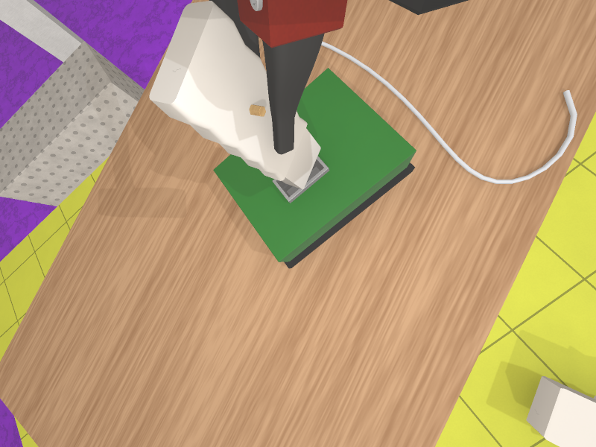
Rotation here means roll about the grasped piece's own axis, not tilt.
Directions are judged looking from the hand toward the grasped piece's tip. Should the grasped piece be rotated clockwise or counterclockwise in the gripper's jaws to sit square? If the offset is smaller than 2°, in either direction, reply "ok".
clockwise
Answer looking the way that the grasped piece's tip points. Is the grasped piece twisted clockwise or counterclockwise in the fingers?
counterclockwise
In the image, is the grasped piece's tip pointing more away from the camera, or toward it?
away
